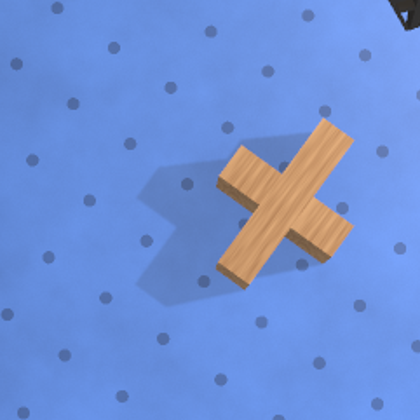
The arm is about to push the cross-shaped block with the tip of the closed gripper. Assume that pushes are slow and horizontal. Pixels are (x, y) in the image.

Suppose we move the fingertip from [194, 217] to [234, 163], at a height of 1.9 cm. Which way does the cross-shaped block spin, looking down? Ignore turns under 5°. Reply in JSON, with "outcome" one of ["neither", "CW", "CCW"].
{"outcome": "CW"}
